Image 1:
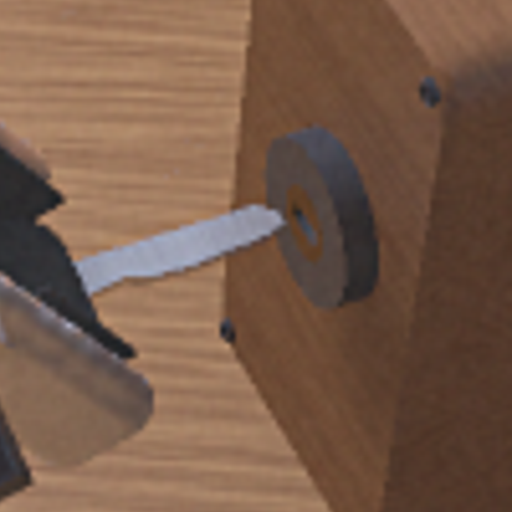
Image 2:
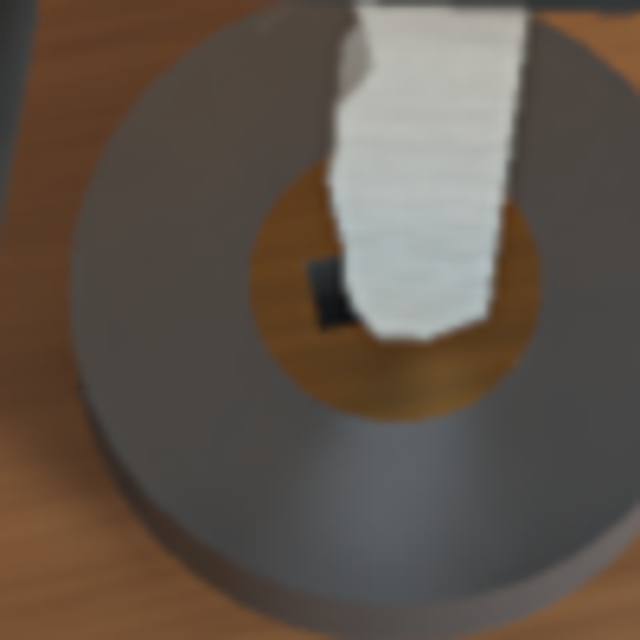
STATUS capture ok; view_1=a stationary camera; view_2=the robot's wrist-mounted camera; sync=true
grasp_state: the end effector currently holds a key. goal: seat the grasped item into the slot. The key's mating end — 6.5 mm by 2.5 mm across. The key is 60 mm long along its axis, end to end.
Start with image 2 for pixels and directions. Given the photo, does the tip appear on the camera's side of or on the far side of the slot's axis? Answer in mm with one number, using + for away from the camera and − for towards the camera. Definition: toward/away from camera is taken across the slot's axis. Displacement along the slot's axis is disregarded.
-3
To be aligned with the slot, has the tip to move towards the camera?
No
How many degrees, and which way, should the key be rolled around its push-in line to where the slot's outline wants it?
15° counterclockwise.
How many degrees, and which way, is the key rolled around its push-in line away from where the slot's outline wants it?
15° clockwise.
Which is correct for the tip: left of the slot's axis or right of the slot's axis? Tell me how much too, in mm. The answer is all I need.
0 mm
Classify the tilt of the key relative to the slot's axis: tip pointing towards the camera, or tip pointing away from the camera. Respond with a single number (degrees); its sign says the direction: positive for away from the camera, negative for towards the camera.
0
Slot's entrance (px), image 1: [304, 223]
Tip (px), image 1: [279, 221]
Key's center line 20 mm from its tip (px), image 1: [160, 258]
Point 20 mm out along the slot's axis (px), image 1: [185, 260]
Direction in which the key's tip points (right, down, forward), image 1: [0.94, -0.31, 0.16]
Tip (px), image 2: [403, 308]
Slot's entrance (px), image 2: [395, 280]
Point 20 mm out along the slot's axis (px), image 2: [412, 91]
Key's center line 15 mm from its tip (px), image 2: [414, 169]
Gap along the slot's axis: 5 mm
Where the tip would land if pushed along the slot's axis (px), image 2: [400, 346]
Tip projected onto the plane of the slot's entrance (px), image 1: [307, 212]
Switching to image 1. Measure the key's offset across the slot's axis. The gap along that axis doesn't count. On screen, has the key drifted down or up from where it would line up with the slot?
Up
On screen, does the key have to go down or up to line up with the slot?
Down
